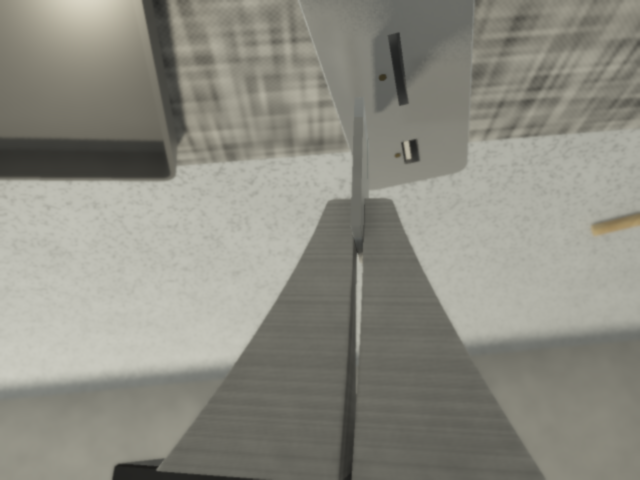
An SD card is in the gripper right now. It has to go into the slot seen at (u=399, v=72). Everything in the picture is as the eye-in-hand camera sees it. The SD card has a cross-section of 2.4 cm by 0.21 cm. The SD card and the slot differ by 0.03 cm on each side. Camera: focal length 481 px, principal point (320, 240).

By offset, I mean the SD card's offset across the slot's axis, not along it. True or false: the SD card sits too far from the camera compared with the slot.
True
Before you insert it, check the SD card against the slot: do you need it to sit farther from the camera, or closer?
Closer
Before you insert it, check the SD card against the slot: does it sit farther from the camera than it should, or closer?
Farther
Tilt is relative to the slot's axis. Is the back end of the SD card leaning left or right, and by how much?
Left, 9°
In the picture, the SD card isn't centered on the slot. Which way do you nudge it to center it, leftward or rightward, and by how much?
Rightward, 11.2 mm
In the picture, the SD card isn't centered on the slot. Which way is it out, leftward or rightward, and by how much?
Leftward, 11.2 mm
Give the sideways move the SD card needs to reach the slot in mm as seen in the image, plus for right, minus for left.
+11.2 mm
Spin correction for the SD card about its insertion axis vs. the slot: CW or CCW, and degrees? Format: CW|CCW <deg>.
CCW 6
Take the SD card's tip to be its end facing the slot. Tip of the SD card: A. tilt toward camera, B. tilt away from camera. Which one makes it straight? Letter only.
B
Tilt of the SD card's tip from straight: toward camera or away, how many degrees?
Toward, 2°
